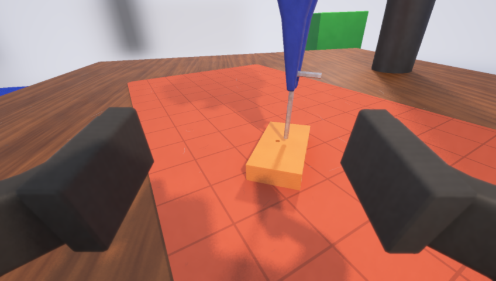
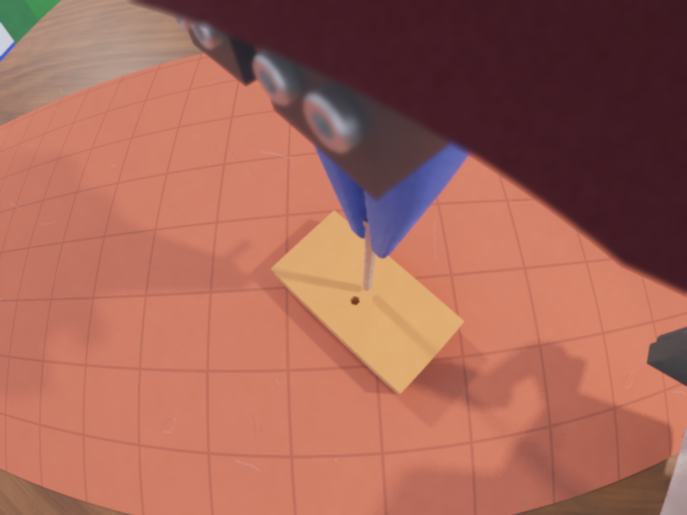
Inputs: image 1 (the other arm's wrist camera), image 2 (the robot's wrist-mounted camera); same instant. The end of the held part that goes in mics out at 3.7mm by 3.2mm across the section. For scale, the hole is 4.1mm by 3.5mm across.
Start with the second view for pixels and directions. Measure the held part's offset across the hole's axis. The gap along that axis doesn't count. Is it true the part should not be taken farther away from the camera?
Yes
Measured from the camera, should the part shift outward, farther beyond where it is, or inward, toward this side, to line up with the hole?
Inward
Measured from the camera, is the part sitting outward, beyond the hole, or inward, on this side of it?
Outward
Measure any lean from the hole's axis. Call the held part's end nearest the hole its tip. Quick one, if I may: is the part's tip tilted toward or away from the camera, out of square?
Toward
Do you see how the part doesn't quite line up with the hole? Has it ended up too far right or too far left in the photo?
It's ended up too far right.
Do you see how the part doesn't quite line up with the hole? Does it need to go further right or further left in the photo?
It needs to go further left.
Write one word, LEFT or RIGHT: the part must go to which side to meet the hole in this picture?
LEFT
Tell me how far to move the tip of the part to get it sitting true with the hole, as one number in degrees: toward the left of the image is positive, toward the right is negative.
-2°
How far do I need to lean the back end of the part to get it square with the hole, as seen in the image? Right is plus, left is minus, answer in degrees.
-2°
